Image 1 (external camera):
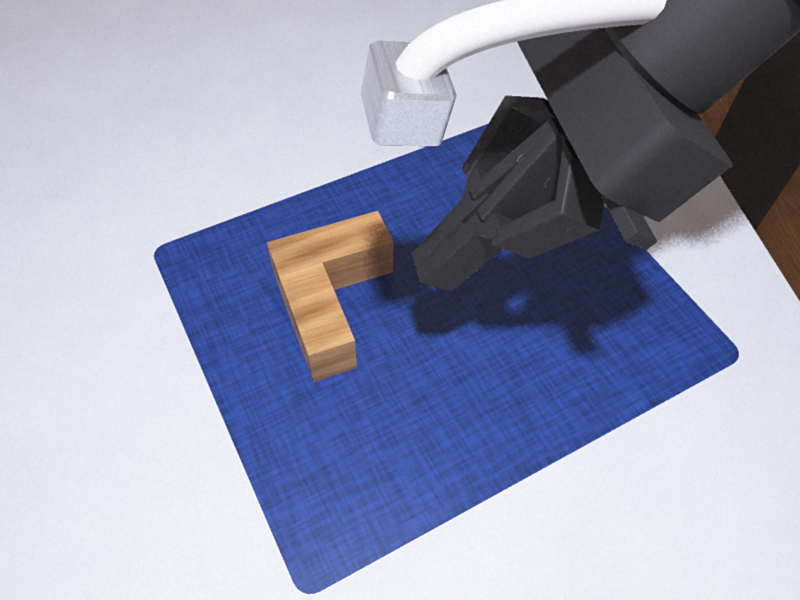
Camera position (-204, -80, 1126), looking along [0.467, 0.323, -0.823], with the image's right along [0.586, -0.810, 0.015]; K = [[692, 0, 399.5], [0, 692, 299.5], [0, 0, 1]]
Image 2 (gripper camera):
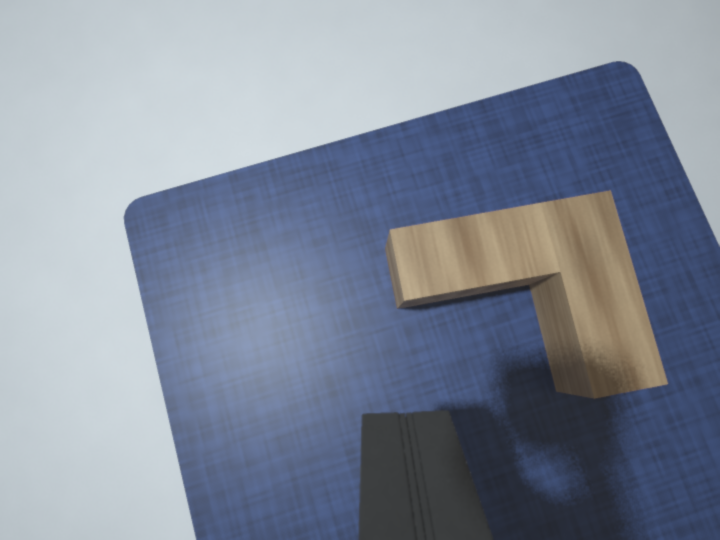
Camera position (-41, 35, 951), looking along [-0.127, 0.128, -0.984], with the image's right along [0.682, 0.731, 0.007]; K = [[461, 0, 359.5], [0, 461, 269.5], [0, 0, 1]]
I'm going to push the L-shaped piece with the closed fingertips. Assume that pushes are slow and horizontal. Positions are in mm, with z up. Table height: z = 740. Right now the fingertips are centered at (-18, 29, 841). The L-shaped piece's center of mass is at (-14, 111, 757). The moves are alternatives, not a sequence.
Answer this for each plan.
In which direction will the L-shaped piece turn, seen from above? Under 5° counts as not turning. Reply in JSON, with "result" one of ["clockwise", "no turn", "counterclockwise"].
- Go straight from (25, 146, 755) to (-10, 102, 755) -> {"result": "clockwise"}
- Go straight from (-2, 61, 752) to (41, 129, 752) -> {"result": "counterclockwise"}
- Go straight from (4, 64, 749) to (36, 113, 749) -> {"result": "counterclockwise"}
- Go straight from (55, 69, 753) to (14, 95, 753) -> {"result": "no turn"}
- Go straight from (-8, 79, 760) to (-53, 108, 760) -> {"result": "clockwise"}
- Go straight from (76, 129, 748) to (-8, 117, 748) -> {"result": "clockwise"}
